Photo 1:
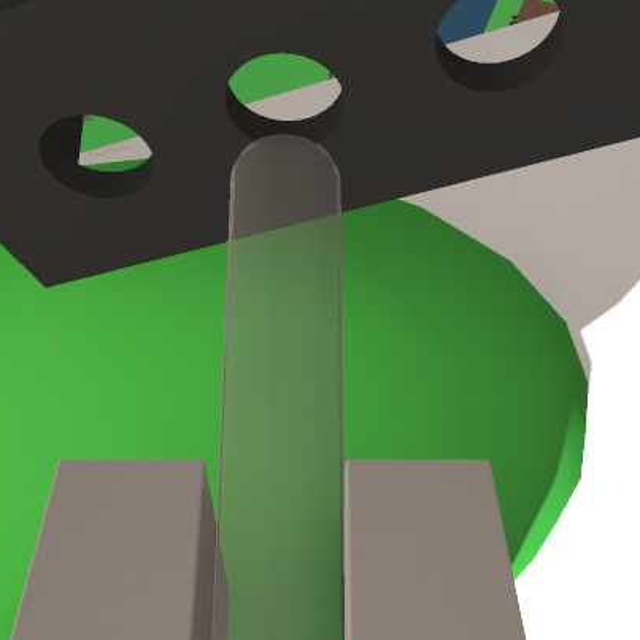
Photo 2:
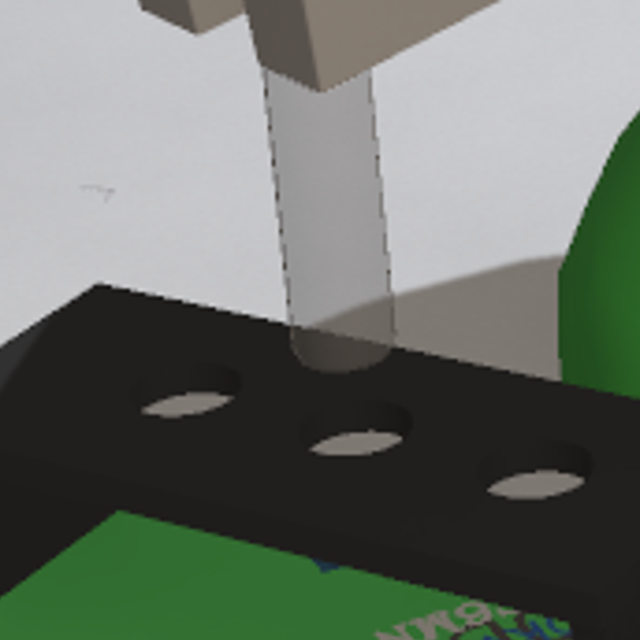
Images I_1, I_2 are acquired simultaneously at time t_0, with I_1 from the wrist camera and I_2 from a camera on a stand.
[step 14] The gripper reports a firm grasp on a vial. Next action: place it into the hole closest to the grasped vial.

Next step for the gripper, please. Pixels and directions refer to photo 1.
It's lined up and straight, so push it straight in.
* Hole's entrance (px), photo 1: (285, 103)
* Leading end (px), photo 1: (286, 171)
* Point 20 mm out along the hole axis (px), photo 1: (280, 317)
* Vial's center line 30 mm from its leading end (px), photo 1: (280, 533)
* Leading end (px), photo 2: (345, 350)
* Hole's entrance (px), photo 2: (355, 427)
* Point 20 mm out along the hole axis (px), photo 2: (334, 203)
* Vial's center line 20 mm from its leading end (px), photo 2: (321, 123)
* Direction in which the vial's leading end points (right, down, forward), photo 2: [0.04, 0.95, 0.32]
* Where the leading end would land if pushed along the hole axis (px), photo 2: (352, 427)
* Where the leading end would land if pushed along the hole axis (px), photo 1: (287, 101)
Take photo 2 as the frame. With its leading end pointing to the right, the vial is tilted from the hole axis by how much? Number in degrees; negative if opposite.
0
